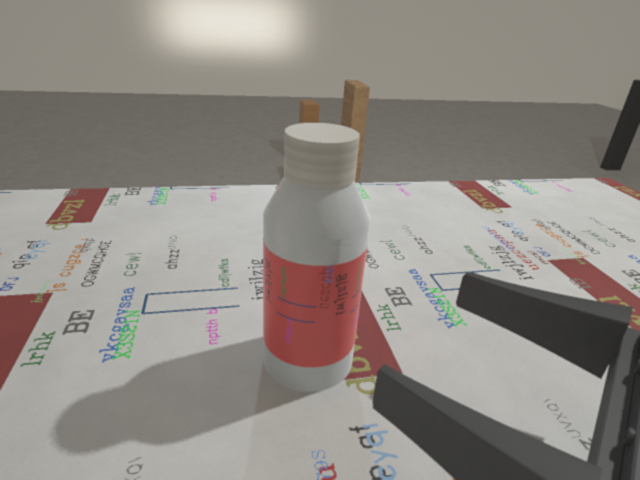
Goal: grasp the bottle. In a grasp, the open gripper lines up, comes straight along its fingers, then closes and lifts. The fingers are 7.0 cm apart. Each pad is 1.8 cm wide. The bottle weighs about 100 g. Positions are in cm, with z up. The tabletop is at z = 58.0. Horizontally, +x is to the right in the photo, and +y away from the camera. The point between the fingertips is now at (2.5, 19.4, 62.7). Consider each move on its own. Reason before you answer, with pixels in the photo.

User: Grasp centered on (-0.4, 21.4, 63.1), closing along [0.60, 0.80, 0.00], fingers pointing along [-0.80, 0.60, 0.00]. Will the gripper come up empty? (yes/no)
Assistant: Open fingertips: (295, 328) and (389, 255)
Their height above the table: 5.1 cm
Way in: clear.
The fingers overlap it by 0.3 cm from their tips.
They only catch its edge, so the first finger pushes it aside.
Answer: yes

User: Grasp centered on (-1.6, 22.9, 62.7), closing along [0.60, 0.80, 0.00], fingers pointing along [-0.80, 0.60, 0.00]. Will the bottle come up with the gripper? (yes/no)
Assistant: Open fingertips: (265, 309) and (360, 245)
Their height above the table: 4.7 cm
Way in: clear.
The fingers overlap it by 2.2 cm from their tips.
Width at the pads: 4.3 cm
Once gripped, the pads press on it head-on.
Weight: about 100 g
Center of mass: (313, 274)
The pads can hold that.
Answer: yes

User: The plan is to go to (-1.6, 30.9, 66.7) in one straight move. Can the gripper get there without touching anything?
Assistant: Path of the gripper's tip: (424, 329) to (323, 138)
Height above the table: 4.7 cm to 8.7 cm
After 4.5 cm, a finger hits the bottle at (334, 291).
Answer: No

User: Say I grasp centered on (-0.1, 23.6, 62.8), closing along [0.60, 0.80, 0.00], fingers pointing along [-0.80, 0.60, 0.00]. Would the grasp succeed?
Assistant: Open fingertips: (304, 299) and (388, 239)
Their height above the table: 4.8 cm
Way in: a finger hits the bottle at (315, 319).
Answer: No
